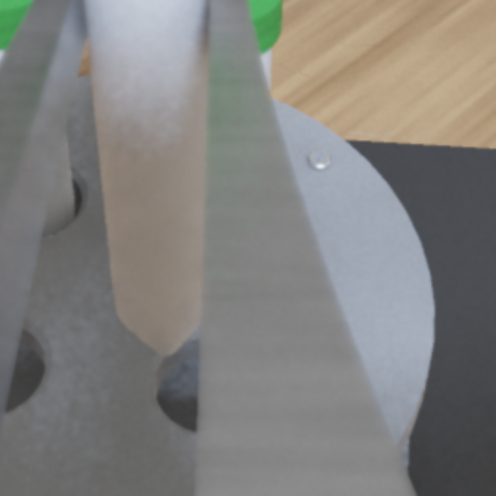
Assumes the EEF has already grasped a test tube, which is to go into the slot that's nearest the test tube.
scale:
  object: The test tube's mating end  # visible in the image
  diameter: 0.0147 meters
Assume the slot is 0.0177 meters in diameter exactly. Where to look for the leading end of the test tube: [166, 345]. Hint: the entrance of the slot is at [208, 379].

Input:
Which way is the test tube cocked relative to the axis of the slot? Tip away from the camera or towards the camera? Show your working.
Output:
If it were straight, the test tube would be seen about 34° from end-on
It's seen about 32° from end-on
Its back end leans 34 - 32 = 2° towards the camera, so its tip points away from the camera
So: Away
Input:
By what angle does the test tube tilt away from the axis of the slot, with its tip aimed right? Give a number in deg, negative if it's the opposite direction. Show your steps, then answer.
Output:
Tip at [166, 345]
50 mm back along its center line: [154, 134]
If it were straight, that would be at [154, 122]
The difference has a component of 0.0 px left
At about 7.74 px/mm, that's 0.0 / 7.74 = 0.0 mm
Its back end leans asin(0.0 / 50) = 0° that way
So: 0
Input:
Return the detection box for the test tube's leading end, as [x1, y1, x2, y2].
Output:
[154, 335, 177, 355]
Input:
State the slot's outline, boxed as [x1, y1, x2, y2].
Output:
[154, 333, 262, 429]
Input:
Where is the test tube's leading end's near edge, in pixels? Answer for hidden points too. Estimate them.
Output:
[166, 355]
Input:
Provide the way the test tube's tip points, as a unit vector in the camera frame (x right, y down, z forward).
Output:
[0.00, 0.72, 0.69]
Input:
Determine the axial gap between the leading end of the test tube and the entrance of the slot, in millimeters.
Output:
9.7 mm
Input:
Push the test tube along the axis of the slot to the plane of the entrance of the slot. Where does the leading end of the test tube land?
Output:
[168, 380]
